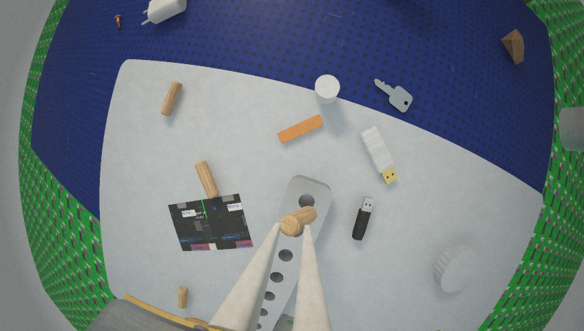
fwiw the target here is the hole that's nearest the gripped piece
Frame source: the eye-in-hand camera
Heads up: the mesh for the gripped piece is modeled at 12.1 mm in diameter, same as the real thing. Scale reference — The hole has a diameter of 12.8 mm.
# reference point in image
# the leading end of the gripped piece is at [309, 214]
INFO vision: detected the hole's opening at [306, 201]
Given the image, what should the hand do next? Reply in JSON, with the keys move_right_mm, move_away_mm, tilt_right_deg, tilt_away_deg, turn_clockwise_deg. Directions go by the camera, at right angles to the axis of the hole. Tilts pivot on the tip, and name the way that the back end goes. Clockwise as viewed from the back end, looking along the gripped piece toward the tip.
{"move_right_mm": -2.8, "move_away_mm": -1.3, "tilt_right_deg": 18, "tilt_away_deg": 5, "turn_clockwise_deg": 0}
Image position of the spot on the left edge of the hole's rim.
[298, 201]
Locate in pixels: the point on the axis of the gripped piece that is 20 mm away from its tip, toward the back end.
[298, 220]
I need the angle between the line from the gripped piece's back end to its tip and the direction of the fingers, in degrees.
25
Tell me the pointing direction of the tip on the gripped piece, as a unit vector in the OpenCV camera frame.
[0.39, 0.01, 0.92]
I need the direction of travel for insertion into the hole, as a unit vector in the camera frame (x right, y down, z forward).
[0.10, -0.10, 0.99]
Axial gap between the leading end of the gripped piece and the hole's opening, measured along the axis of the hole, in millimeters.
Hard to tell at this size: roughly 18 to 36 mm. A closer look would settle it.
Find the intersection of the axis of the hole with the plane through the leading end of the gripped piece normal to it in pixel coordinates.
[305, 212]
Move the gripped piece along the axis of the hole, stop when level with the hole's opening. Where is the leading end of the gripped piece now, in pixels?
[309, 203]
